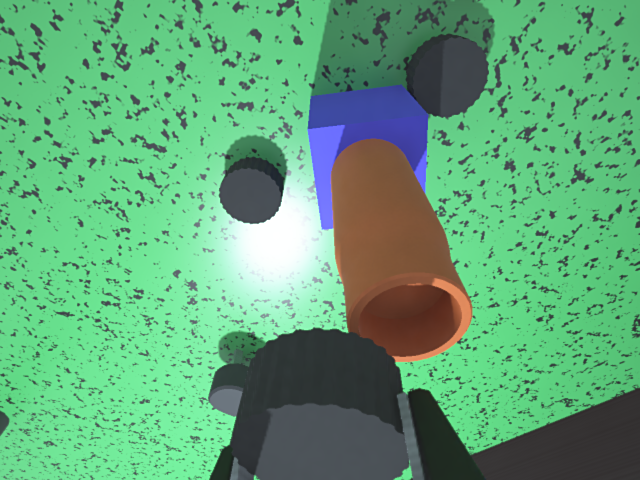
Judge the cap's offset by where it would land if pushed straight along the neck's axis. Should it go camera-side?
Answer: Yes.
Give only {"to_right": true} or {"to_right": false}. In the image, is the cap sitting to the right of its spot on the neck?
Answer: {"to_right": false}
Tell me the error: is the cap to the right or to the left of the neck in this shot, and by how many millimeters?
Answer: To the left, 21.9 millimeters
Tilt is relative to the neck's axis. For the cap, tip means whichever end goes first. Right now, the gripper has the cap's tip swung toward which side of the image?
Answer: Right
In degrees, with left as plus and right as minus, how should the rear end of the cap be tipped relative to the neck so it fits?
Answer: -3°
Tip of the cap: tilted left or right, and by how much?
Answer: Right by 3°
